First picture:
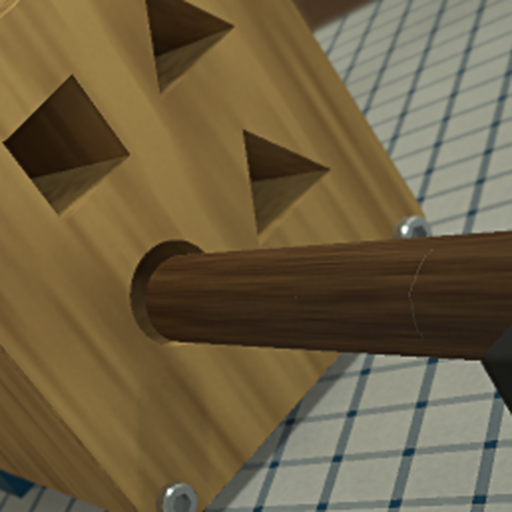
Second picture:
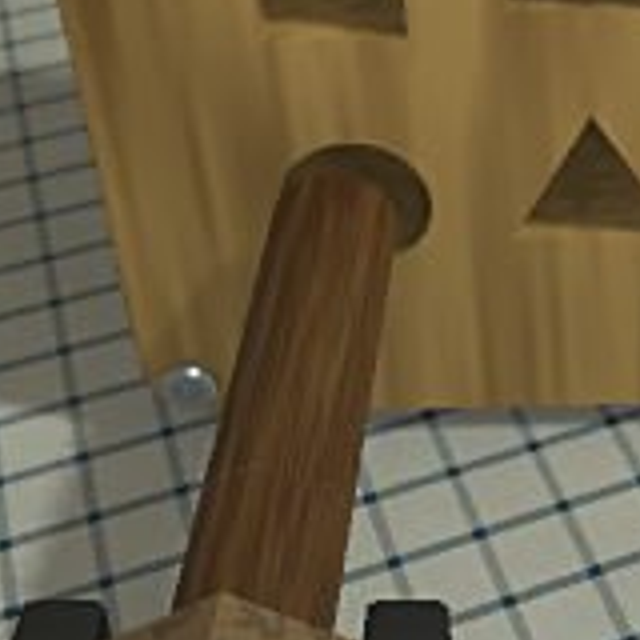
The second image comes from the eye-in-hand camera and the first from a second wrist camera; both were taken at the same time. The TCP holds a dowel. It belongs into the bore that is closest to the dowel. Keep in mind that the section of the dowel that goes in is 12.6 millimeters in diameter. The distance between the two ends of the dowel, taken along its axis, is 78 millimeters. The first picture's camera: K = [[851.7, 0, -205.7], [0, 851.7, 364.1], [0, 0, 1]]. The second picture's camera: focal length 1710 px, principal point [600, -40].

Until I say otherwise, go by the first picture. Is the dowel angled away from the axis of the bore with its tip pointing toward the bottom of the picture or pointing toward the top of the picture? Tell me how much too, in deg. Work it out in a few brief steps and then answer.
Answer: Tip at [182, 298]
30 mm back along its center line: [376, 297]
If it were straight, that would be at [375, 299]
The difference has a component of 2.1 px toward the top of the picture
At about 9.08 px/mm, that's 2.1 / 9.08 = 0.2 mm
Its rear end leans asin(0.2 / 30) = 0° that way
Answer: 0°

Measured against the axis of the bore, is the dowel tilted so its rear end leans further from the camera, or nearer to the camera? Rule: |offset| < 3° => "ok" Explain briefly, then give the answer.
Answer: Tip at [182, 298]
30 mm back along its center line: [376, 297]
If it were straight, that would be at [375, 299]
The difference has a component of 0.6 px further from the camera
At about 6.98 px/mm, that's 0.6 / 6.98 = 0.1 mm
Its rear end leans asin(0.1 / 30) = 0° that way
Answer: ok

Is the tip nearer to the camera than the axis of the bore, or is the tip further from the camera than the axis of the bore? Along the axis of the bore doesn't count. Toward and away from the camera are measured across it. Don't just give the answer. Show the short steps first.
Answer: The first picture: tip at [182, 298], bore at [175, 293]
The second picture: tip at [335, 222], bore at [355, 205]
Let g be the gap along the axis, d the offset away from the first picture's camera, and s the offset downward in the first picture
s ≈ 0.8 mm
In the first picture it looks 1.0 mm out along the axis: 0.64 g + 0.76 d = 1.0
In the second picture it looks -1.7 mm across the axis (right is positive): 0.88 d - 0.47 s = -1.7
Solving: g = 3.3 mm, d = -1.5 mm
Answer: Nearer
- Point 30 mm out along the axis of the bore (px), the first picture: [359, 292]
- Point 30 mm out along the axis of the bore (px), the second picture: [312, 417]
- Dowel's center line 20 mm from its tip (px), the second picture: [306, 359]
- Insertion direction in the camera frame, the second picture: [0.00, -0.50, 0.87]
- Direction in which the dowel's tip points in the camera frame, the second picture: [0.00, -0.50, 0.87]
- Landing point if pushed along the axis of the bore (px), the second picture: [339, 202]
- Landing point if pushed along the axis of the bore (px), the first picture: [166, 298]

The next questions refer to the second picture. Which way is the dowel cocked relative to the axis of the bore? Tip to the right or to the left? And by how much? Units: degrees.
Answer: 0°
